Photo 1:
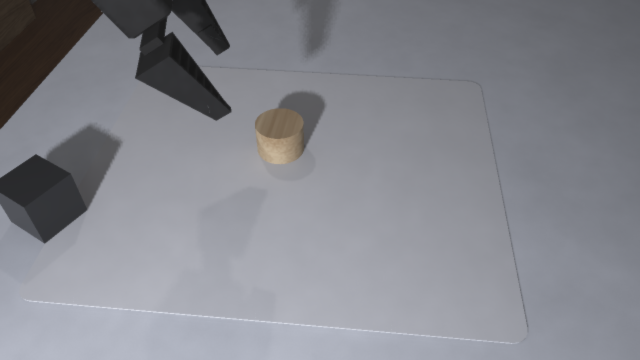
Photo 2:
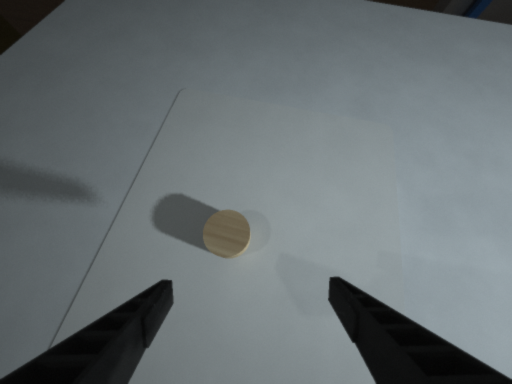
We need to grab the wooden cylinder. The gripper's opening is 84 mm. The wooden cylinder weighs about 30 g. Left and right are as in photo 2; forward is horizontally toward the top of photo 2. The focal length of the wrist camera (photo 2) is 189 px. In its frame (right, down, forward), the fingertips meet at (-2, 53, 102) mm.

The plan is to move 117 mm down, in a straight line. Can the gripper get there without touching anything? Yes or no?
No

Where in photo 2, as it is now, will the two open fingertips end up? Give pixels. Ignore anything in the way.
(213, 278) and (289, 277)

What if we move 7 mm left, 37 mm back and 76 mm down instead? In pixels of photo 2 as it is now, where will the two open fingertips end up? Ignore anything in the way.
(192, 329) and (292, 327)

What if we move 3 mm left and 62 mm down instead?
(198, 282) and (298, 280)

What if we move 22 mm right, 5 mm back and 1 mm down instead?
(214, 300) and (370, 297)

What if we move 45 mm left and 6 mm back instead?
(84, 304) and (246, 301)

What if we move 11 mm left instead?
(152, 291) and (307, 288)

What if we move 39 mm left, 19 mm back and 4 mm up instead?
(79, 336) and (257, 332)

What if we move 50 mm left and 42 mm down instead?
(126, 284) and (240, 282)

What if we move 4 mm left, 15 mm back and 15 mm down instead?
(171, 316) and (315, 313)
